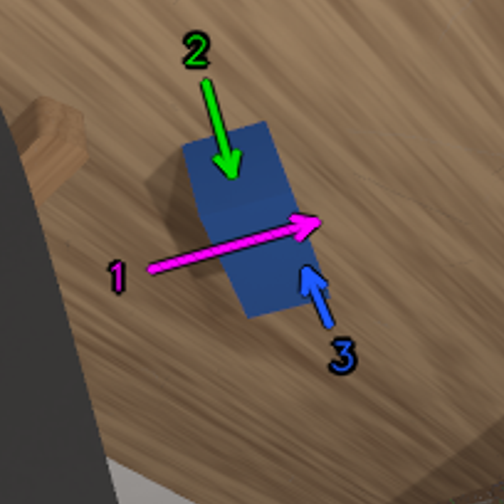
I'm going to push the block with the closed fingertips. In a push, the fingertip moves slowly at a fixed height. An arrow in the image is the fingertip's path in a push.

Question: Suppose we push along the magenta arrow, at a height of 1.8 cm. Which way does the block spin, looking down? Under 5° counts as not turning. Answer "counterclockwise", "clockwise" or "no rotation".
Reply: counterclockwise
